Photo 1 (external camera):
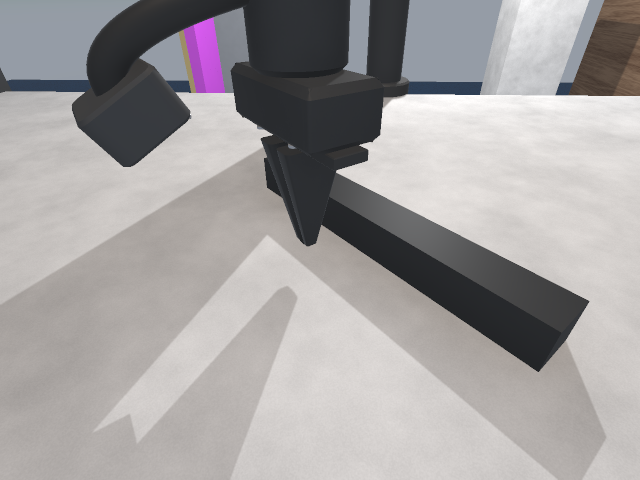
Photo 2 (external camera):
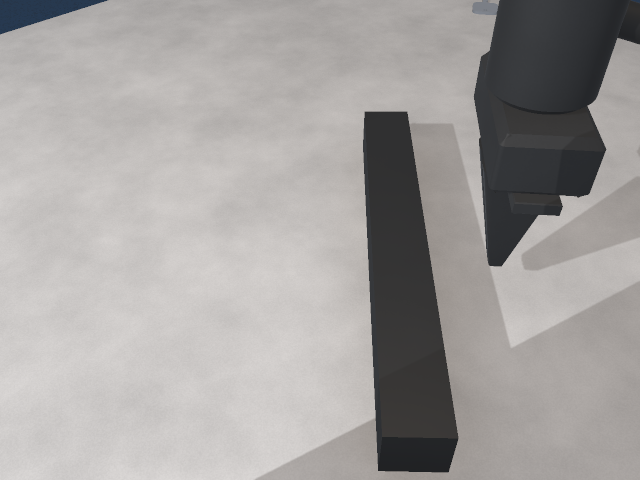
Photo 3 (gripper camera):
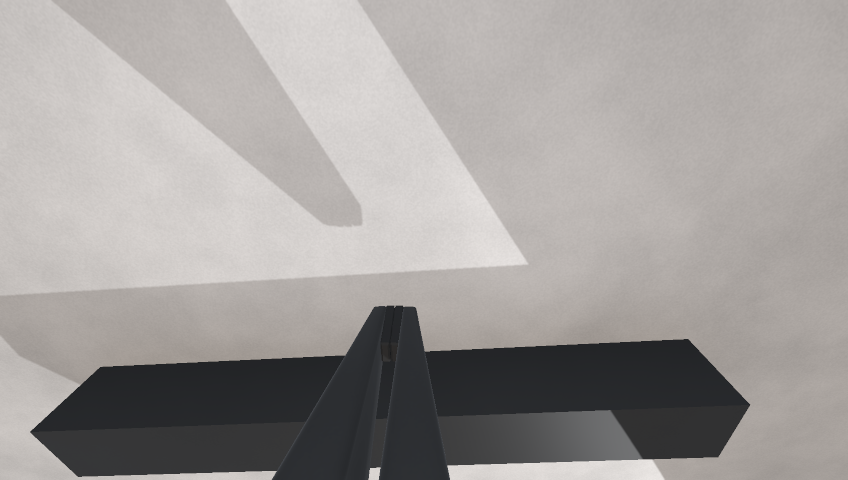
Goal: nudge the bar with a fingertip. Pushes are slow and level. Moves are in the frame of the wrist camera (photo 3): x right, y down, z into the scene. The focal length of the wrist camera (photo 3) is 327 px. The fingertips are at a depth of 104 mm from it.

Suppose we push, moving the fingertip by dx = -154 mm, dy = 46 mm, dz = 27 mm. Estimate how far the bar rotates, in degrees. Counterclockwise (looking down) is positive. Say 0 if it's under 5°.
0
